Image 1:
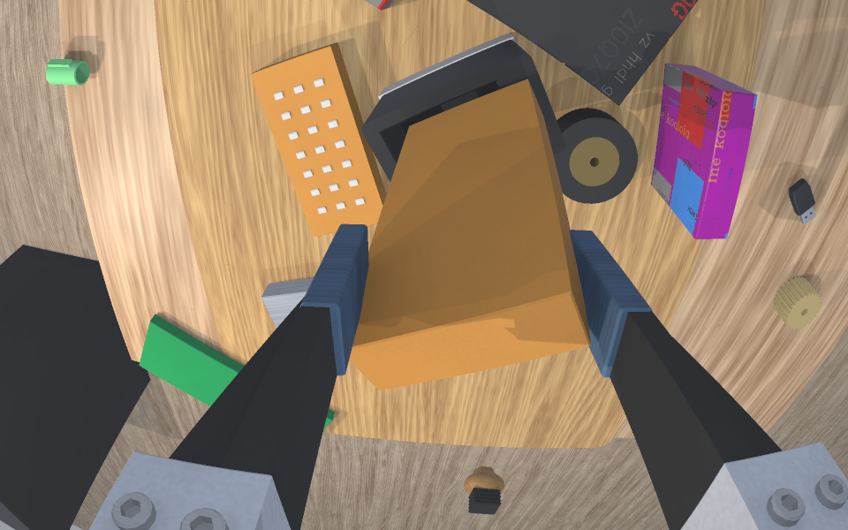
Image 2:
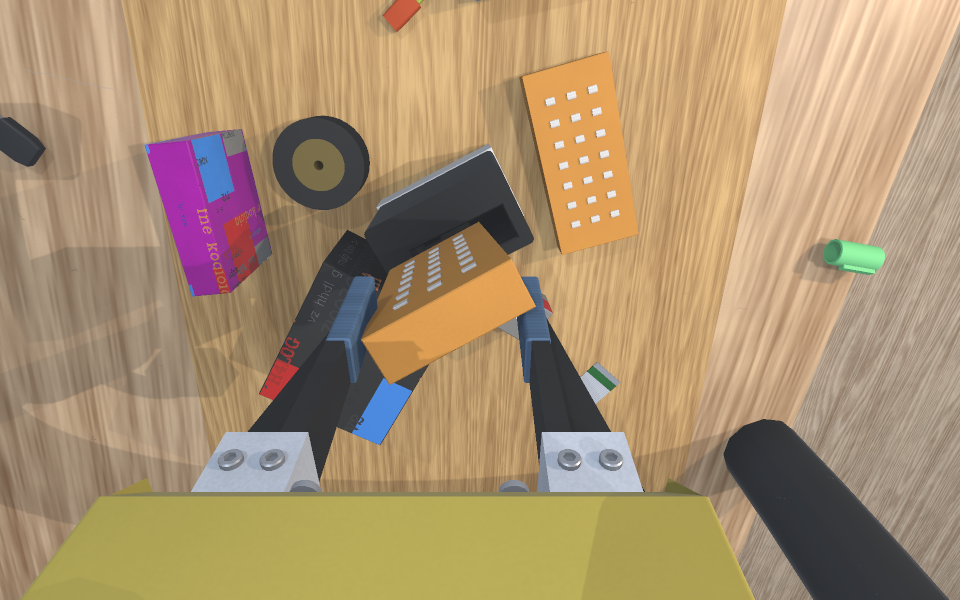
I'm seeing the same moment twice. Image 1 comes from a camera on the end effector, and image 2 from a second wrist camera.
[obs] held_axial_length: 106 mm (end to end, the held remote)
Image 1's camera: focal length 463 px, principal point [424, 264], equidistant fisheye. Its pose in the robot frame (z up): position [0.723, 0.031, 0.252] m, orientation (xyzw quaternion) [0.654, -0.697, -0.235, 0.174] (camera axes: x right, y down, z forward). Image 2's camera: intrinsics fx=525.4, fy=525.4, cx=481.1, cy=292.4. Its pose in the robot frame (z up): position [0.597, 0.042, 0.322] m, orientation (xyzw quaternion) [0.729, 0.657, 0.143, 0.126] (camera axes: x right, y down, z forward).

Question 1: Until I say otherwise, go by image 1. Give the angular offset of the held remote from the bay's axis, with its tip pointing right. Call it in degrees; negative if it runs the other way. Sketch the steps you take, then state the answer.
Tip at [475, 119]
50 mm back along its center line: [471, 192]
If it were straight, that would be at [482, 169]
The difference has a component of 10.4 px left
At about 3.59 px/mm, that's 10.4 / 3.59 = 2.9 mm
Its rear end leans asin(2.9 / 50) = 3° that way, so its tip points right
So: 3

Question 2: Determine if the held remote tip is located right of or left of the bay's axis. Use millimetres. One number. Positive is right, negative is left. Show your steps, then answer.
Tip at [475, 119], bay at [447, 126]
Gap along the axis ≈ 8.2 mm
Pushed straight in, it lands at [474, 114]
Its miss has a component of 28.2 px right
Scale that way ≈ 2.56 px/mm
Offset = 28.2 / 2.56 = 11.0 mm
So: 11.0

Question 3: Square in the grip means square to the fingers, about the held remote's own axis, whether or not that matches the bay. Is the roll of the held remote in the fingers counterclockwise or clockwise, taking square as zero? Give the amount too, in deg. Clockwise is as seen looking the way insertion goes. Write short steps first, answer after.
Across its tip, its midline runs from [419, 142] to [535, 97]
Square in the fingers, that would run from [411, 115] to [539, 125]
So it's rolled about 28° counterclockwise
So: counterclockwise, 28°

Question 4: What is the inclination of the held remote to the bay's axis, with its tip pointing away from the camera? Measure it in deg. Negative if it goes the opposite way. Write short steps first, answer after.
Tip at [475, 119]
50 mm back along its center line: [471, 192]
If it were straight, that would be at [482, 169]
The difference has a component of 23.6 px away from the camera
At about 3.28 px/mm, that's 23.6 / 3.28 = 7.2 mm
Its rear end leans asin(7.2 / 50) = 8° that way, so its tip points towards the camera
So: -8

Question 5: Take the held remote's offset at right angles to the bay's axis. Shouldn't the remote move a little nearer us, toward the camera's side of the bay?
No
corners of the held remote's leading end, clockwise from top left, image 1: [409, 125], [527, 78], [543, 115], [428, 158]
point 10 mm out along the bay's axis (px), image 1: [446, 133]
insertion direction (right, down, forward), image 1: [0.07, -0.56, 0.83]
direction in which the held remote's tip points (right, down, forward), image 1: [0.11, -0.67, 0.73]
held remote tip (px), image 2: [442, 260]
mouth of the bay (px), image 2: [464, 244]
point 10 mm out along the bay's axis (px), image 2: [464, 250]
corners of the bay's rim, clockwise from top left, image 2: [411, 251], [501, 205], [517, 236], [428, 280]
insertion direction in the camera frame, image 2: [-0.04, -0.37, 0.93]
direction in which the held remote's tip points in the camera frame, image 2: [-0.09, -0.23, 0.97]
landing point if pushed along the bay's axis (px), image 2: [442, 255]

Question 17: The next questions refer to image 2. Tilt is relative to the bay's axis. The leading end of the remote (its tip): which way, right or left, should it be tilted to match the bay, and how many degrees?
Right, 2°
